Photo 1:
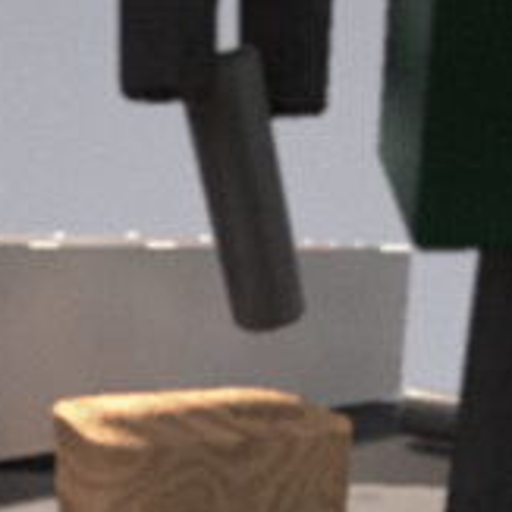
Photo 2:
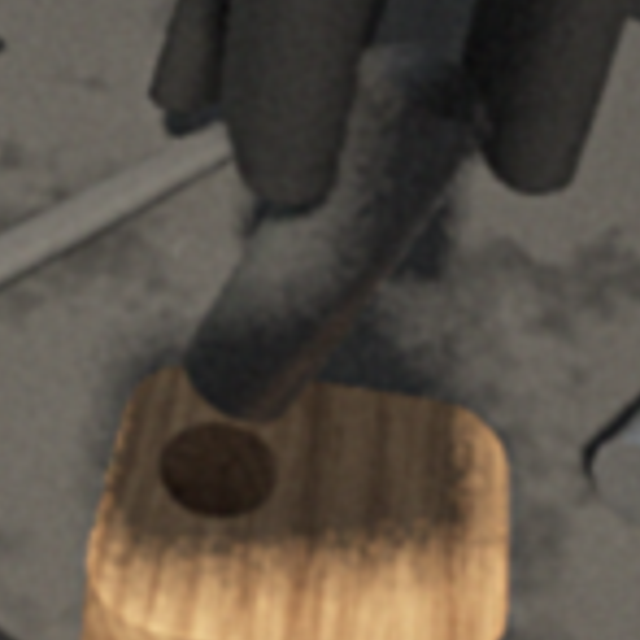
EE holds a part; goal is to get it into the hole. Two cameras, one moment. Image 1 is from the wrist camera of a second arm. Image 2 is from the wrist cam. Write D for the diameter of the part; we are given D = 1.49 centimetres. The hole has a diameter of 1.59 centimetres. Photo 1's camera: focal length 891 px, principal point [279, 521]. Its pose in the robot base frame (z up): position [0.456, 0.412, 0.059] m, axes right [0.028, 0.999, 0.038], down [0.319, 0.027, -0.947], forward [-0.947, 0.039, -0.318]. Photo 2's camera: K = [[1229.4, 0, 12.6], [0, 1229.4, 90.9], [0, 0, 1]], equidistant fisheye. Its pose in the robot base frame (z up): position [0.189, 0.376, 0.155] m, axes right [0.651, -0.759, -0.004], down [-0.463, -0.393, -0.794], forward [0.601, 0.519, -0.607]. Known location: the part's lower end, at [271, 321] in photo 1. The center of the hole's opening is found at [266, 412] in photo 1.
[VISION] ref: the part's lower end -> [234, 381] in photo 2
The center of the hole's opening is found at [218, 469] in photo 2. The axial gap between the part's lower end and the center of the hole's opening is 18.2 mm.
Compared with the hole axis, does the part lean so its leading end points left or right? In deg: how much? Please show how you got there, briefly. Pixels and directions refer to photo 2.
Leading end at [234, 381]
30 mm back along its center line: [351, 209]
If it were straight, that would be at [268, 197]
The difference has a component of 84.4 px right
At about 9.48 px/mm, that's 84.4 / 9.48 = 8.9 mm
Its tail end leans asin(8.9 / 30) = 17° that way, so its leading end points left
Answer: left, 17 degrees

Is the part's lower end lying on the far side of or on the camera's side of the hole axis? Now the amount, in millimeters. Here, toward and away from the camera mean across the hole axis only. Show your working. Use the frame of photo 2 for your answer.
Photo 2: leading end at [234, 381], hole at [218, 469]
Photo 1: leading end at [271, 321], hole at [266, 412]
Let g be the gap along the axis, d the offset away from photo 2's camera, and s the offset to the right in photo 2
s ≈ -0.3 mm
In photo 2 it looks 10.8 mm out along the axis: 0.59 g + 0.81 d = 10.8
In photo 1 it looks 17.8 mm out along the axis: 0.98 g - 0.18 d - 0.09 s = 17.8
Solving: g = 18.2 mm, d = 0.1 mm
Answer: far side, 0.1 mm
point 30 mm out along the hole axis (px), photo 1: [272, 259]
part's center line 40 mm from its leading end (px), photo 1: [225, 102]
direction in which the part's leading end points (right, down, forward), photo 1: [0.20, 0.85, 0.49]
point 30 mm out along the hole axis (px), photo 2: [249, 317]
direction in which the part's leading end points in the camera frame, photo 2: [-0.30, 0.75, 0.59]
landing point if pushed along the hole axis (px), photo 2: [216, 468]
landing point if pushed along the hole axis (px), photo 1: [268, 413]
